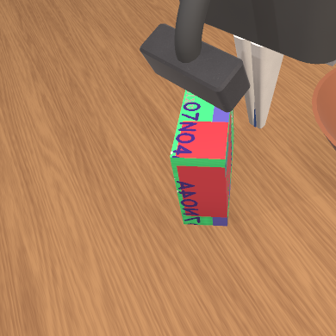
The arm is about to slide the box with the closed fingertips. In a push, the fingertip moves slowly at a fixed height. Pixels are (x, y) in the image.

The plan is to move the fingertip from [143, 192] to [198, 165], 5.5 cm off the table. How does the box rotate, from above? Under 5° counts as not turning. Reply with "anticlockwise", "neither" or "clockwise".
anticlockwise
